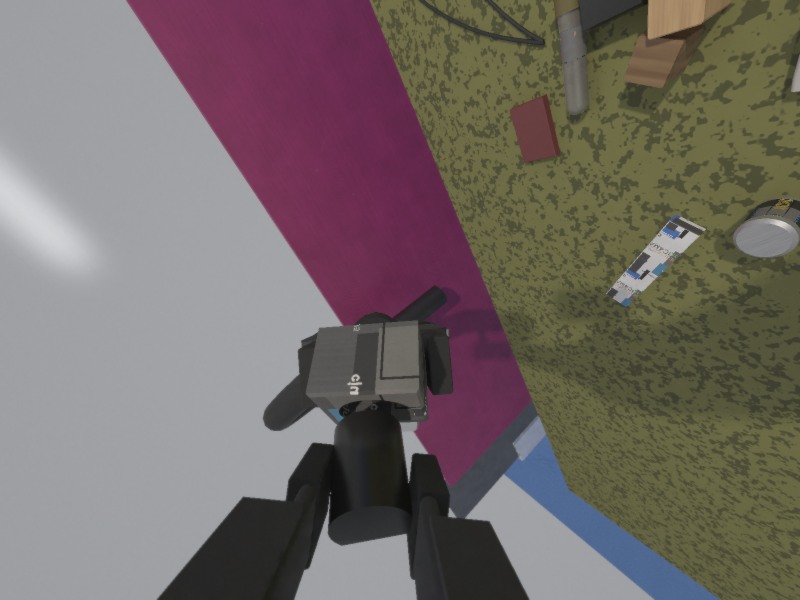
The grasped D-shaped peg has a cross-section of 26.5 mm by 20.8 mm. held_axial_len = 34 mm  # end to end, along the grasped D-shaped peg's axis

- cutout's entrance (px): (376, 413)
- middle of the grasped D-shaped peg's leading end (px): (368, 432)
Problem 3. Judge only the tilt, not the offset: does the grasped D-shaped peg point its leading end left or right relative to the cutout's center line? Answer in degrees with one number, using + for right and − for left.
-6
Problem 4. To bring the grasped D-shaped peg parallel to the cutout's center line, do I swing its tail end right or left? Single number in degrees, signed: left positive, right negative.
6
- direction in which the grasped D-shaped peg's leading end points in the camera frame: [-0.11, -0.52, 0.85]
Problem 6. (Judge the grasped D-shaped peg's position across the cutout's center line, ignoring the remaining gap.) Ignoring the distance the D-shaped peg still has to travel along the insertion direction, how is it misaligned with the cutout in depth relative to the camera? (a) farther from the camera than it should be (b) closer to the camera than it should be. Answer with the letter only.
a
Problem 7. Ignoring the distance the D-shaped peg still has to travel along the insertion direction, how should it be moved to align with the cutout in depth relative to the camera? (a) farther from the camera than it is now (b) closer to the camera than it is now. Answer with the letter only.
b
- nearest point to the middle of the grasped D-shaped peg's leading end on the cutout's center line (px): (376, 428)
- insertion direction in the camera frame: [0.02, -0.79, 0.62]
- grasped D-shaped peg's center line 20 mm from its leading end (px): (369, 483)
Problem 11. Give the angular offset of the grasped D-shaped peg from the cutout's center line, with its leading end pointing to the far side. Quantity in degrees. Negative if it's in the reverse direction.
21
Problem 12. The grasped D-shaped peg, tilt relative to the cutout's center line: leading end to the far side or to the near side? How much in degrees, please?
far side, 21°
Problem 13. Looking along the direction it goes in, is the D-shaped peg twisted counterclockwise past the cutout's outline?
No.
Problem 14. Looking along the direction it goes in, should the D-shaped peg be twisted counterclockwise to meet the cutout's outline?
Yes.
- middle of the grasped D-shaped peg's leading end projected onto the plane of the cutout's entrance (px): (369, 418)
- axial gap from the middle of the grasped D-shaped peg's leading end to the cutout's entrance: 6 mm
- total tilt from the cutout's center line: 22°
